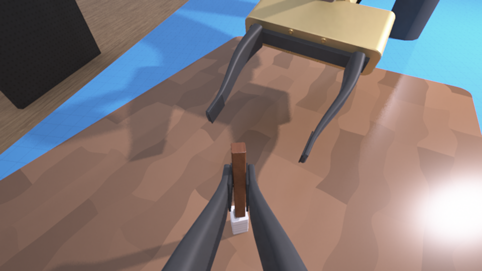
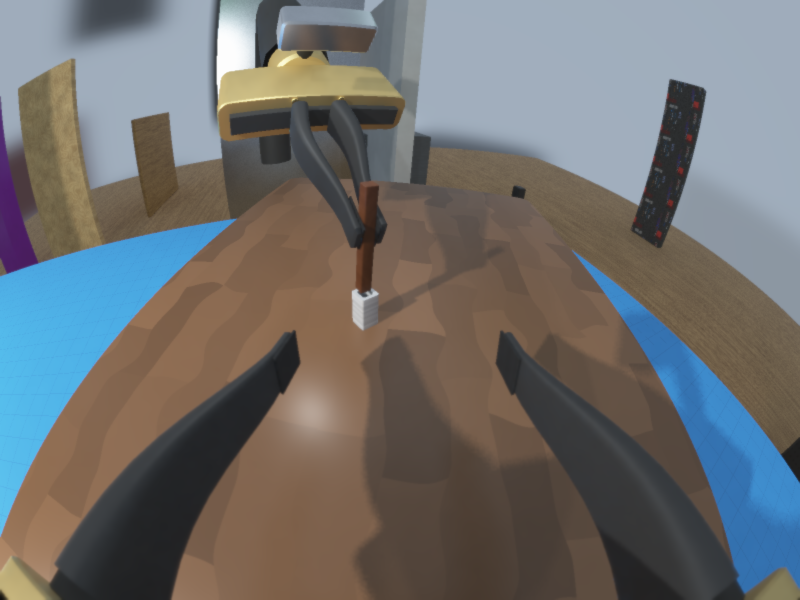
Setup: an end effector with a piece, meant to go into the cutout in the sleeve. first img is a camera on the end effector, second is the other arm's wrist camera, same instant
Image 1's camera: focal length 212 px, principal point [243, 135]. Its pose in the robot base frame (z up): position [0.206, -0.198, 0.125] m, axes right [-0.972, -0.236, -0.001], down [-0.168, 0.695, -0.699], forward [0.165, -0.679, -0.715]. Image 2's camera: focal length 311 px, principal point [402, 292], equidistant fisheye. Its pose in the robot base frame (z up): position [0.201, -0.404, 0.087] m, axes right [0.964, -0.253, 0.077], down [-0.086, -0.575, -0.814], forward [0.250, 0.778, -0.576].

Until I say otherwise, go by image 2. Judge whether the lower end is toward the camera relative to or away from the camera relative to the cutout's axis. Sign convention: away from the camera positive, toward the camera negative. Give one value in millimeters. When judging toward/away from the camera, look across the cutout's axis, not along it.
+0.5
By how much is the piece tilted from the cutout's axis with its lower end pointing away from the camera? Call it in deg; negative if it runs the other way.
+4
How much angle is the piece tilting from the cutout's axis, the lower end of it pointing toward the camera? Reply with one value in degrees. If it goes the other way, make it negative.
-4
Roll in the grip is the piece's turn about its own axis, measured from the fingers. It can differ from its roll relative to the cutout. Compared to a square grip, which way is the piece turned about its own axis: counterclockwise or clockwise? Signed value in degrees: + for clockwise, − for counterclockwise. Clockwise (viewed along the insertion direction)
-5
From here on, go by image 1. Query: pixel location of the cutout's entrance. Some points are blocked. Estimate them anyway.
[238, 212]
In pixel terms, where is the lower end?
[240, 212]
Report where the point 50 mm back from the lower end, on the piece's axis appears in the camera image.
[238, 164]
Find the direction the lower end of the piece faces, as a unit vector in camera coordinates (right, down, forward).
[0.00, 0.75, 0.66]
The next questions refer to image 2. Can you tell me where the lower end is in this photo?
[363, 288]
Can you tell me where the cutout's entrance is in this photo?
[365, 292]
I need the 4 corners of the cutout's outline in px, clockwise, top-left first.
[356, 291], [366, 287], [374, 293], [363, 297]
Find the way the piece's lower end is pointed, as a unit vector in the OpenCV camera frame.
[-0.11, 0.77, 0.62]
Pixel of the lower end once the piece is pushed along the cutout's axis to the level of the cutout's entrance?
[363, 292]
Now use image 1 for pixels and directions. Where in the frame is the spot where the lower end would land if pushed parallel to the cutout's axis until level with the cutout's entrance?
[240, 214]
